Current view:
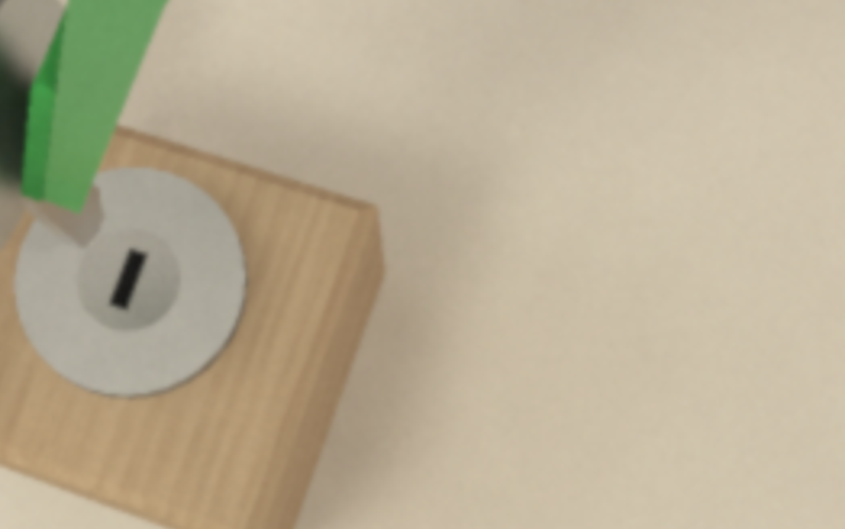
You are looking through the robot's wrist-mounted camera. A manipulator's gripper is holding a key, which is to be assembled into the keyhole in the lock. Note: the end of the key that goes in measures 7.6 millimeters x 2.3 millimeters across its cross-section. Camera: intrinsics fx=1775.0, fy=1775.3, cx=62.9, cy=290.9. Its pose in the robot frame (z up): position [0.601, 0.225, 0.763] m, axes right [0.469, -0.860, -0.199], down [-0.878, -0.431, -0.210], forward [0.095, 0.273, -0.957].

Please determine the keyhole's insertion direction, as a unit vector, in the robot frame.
[0.00, 0.00, -1.00]

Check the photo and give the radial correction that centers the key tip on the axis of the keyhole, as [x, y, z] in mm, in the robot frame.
[-1.0, -0.1, 0.0]

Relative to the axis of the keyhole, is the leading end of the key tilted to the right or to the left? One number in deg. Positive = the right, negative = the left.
3.2

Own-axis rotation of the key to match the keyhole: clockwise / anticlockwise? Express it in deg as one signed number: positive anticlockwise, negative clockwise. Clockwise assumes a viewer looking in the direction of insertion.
0.7

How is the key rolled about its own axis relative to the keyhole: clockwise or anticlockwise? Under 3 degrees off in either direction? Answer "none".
none

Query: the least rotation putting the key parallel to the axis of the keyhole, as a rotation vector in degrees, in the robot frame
[2, 2, 0]

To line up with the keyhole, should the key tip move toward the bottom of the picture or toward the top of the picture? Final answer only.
Down

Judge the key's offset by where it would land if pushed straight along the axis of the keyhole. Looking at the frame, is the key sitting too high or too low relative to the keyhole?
Too high

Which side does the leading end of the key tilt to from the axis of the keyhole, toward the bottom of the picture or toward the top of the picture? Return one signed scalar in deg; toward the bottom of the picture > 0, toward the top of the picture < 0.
-1.0

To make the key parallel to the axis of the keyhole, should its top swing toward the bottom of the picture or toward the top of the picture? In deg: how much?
1.0 degrees up

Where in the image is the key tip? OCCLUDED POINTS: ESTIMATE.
[92, 221]

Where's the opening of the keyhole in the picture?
[128, 279]

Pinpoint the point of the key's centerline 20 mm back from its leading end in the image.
[46, 177]

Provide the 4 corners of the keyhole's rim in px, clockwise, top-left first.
[129, 248], [148, 254], [126, 311], [108, 304]

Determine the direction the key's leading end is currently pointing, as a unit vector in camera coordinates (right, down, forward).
[0.25, 0.19, 0.95]

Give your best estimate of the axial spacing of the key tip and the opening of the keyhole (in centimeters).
2.68

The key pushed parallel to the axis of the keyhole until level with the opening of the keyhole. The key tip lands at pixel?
[130, 272]

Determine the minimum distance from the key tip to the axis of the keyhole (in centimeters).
0.10
